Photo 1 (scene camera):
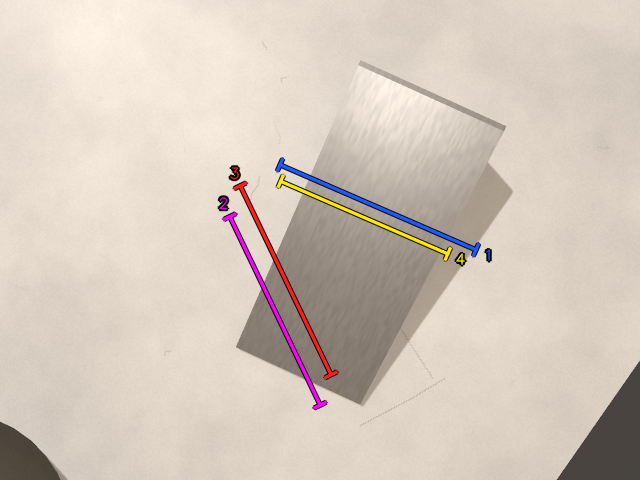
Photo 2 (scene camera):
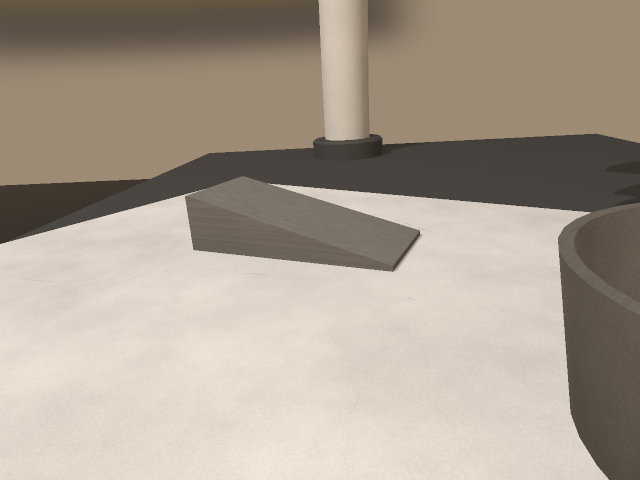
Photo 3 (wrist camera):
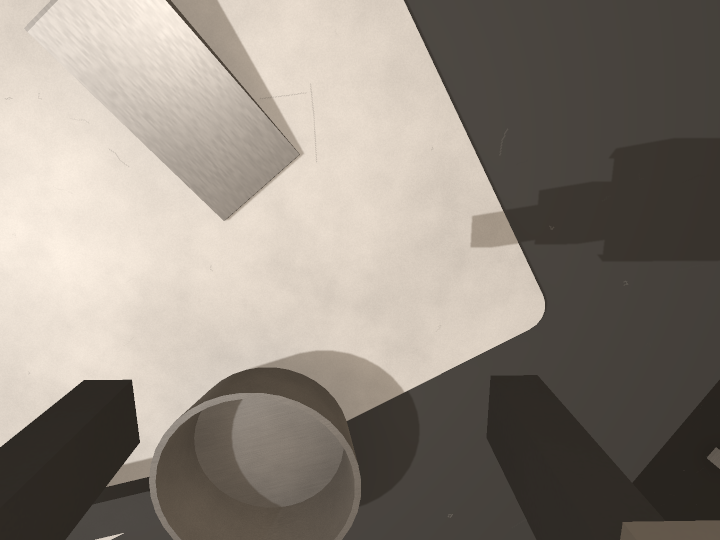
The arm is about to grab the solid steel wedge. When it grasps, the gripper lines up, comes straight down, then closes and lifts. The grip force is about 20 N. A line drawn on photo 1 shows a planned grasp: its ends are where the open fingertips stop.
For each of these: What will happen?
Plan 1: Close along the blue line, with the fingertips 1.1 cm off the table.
It's held firmly, and lifts cleanly.
